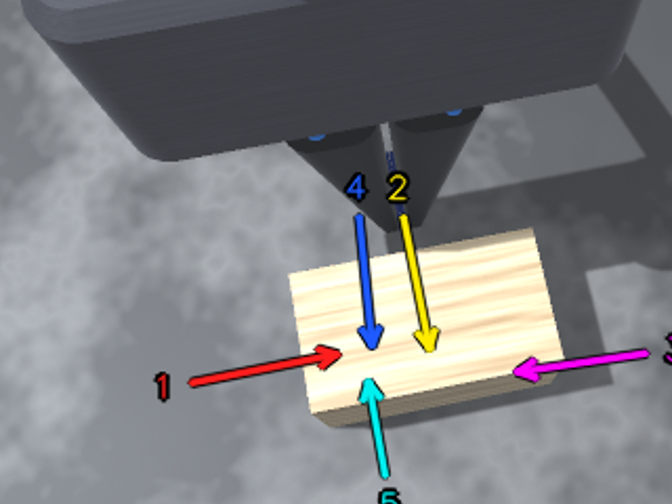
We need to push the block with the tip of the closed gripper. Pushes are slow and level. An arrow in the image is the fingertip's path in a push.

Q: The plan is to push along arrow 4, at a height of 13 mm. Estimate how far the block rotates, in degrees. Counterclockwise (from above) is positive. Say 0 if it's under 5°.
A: 29
